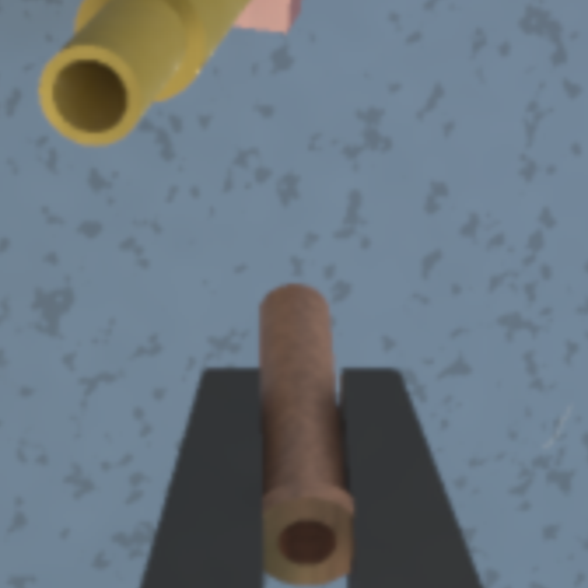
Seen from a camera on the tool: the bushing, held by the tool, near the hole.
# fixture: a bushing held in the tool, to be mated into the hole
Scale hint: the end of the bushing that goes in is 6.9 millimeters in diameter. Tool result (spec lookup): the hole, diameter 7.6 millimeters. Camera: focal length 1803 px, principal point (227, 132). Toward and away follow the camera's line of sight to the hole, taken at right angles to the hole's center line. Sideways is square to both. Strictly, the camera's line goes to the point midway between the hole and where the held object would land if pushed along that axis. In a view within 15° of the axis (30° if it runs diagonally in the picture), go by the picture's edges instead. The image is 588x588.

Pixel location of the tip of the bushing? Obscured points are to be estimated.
(293, 313)
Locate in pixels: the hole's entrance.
(90, 96)
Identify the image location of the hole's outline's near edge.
(107, 64)
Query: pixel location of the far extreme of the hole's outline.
(72, 127)
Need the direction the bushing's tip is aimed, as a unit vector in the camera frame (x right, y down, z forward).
[0.00, -0.47, 0.88]
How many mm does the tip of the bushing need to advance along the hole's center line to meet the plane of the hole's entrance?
2.4 mm
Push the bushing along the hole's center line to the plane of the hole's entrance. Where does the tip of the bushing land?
(298, 302)
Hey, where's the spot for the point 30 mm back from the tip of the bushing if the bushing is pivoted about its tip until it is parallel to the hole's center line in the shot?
(226, 477)
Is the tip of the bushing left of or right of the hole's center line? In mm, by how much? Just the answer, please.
Right, 27.5 mm
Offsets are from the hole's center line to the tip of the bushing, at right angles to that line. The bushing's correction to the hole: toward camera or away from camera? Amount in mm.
Toward camera, 7.4 mm.
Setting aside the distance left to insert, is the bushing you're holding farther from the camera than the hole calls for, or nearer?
Farther
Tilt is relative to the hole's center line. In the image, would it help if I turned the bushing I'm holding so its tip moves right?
Yes
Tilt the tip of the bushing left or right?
Right
